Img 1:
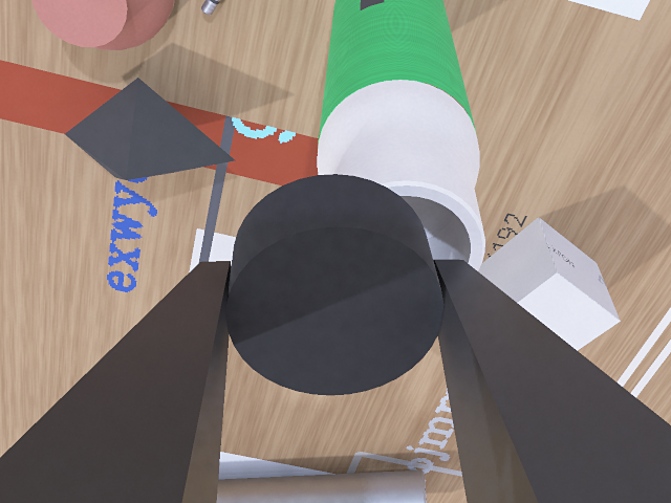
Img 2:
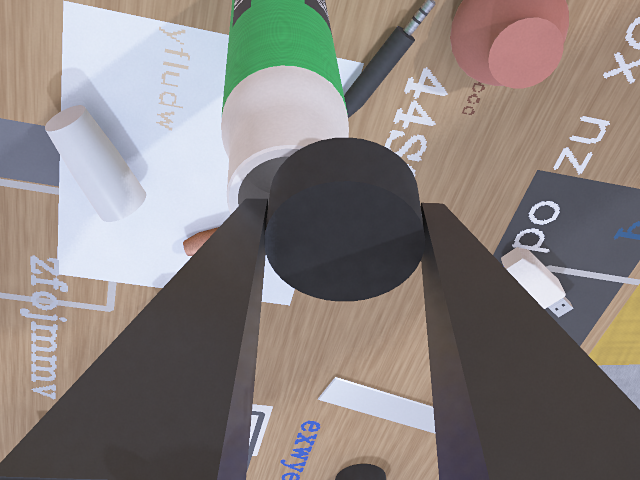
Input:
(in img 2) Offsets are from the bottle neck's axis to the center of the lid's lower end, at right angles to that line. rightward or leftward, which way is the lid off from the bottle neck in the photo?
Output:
rightward

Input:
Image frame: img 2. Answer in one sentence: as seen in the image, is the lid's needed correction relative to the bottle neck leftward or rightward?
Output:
Its needed correction is leftward.

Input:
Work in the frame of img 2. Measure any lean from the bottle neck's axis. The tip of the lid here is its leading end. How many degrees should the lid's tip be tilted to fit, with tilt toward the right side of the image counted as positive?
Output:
-5°

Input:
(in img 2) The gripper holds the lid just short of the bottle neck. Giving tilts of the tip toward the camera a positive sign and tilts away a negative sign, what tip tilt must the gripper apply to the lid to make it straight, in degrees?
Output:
-2°

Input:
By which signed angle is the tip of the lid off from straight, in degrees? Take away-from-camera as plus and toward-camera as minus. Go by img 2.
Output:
-2°
